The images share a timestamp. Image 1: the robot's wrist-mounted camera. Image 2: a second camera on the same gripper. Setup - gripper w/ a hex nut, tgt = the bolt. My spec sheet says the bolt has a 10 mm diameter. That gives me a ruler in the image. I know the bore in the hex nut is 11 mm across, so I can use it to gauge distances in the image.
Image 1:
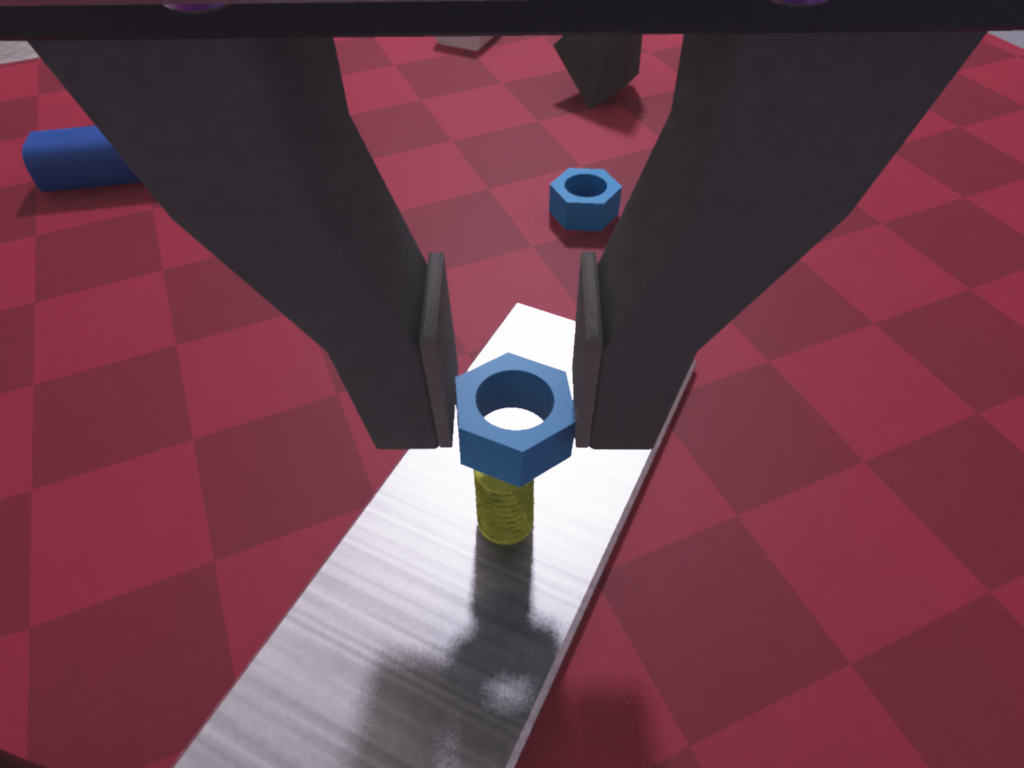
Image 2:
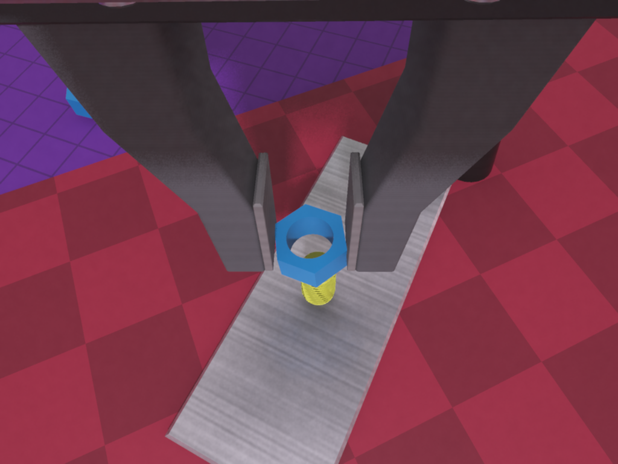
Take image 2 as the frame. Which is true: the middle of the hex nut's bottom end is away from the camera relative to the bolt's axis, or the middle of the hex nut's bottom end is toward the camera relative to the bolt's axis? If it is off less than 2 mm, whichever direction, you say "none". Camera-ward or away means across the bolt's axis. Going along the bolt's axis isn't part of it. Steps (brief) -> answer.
Image 2: leading end at (312, 253), bolt at (318, 267)
Image 1: leading end at (512, 436), bolt at (503, 465)
Let g be the gap along the axis, d the offset away from image 2's camera, and s the offset to the right in image 2
s ≈ -1.4 mm
In image 2 it looks 3.4 mm out along the axis: 0.41 g + 0.91 d + 0.01 s = 3.4
In image 1 it looks 4.2 mm out along the axis: 0.59 g - 0.81 d + 0.02 s = 4.2
Solving: g = 7.6 mm, d = 0.3 mm
Final answer: none
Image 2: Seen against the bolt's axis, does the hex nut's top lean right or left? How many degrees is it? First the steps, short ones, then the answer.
Leading end at (312, 253)
10 mm back along its center line: (309, 234)
If it were straight, that would be at (311, 234)
The difference has a component of 2.0 px left
At about 4.38 px/mm, that's 2.0 / 4.38 = 0.5 mm
Its top leans asin(0.5 / 10) = 3° that way, so its leading end points right
Final answer: Left, 3 degrees
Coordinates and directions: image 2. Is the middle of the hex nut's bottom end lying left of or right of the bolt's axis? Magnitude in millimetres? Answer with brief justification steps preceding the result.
Leading end at (312, 253), bolt at (318, 267)
Gap along the axis ≈ 7.7 mm
Pushed straight on, it lands at (312, 266)
Its miss has a component of 5.4 px left
Scale that way ≈ 3.79 px/mm
Offset = 5.4 / 3.79 = 1.4 mm
Final answer: Left, 1.4 mm
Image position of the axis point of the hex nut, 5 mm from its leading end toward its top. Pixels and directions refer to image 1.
(513, 414)
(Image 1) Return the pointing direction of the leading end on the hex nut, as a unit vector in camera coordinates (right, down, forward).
[-0.04, 0.67, 0.74]
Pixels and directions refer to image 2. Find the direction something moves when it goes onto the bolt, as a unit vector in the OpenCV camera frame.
[0.02, 0.49, 0.87]
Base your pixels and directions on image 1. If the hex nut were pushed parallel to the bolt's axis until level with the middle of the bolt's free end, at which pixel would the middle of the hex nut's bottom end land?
(513, 467)
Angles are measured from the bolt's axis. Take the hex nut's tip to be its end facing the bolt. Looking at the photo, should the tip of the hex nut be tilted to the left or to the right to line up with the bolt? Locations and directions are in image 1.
To the right.
